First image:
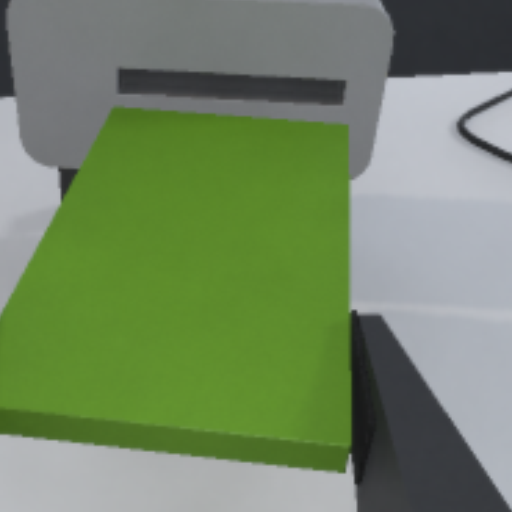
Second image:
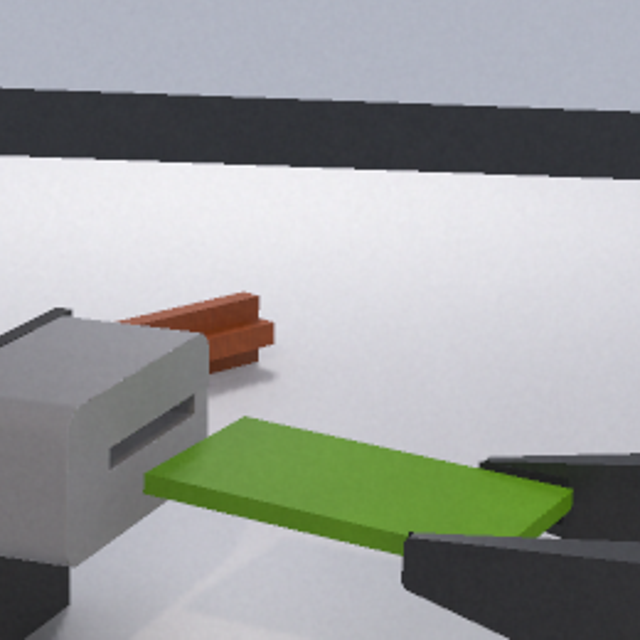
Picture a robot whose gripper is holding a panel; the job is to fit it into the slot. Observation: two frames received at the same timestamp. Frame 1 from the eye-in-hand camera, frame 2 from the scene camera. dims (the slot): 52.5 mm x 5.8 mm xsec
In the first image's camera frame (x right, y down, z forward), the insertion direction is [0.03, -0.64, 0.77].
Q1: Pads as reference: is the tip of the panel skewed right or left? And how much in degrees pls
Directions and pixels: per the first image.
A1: Right, 6°
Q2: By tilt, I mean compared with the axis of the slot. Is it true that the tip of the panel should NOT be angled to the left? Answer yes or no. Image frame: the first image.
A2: no
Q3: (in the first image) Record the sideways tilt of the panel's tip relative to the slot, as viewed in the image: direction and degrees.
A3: Right, 6°
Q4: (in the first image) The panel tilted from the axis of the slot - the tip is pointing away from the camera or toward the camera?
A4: Toward
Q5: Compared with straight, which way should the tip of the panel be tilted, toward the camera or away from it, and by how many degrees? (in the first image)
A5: Away from the camera, 3°
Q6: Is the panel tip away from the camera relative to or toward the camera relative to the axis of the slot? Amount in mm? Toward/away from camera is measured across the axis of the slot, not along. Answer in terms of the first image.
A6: Away, 4.6 mm
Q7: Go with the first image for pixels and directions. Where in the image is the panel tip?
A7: (229, 126)
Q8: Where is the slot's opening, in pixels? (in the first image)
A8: (231, 87)
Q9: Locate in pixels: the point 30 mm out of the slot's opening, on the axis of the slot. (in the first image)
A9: (229, 140)
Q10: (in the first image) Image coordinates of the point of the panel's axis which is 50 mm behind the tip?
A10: (197, 249)
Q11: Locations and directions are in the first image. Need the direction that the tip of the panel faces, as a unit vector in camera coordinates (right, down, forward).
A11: [0.13, -0.66, 0.74]
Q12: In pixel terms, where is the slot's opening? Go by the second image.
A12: (154, 430)
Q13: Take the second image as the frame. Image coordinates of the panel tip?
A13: (195, 453)
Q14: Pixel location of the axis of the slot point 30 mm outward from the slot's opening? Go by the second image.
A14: (260, 445)
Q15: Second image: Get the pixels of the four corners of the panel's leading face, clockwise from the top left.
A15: (143, 473), (243, 415), (242, 435), (142, 493)
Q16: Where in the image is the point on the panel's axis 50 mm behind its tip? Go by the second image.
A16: (367, 493)
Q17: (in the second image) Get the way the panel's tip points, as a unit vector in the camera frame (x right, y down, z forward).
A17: [-0.91, -0.14, 0.39]
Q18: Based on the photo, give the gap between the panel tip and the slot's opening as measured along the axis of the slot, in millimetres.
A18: 11.7 mm
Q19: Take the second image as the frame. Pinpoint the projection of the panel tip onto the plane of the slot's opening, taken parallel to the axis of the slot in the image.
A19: (154, 447)
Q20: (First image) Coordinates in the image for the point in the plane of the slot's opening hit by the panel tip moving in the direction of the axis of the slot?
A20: (229, 107)
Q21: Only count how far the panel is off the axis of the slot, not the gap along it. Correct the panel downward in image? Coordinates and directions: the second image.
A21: No
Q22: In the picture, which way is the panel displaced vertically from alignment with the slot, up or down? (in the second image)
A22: Down
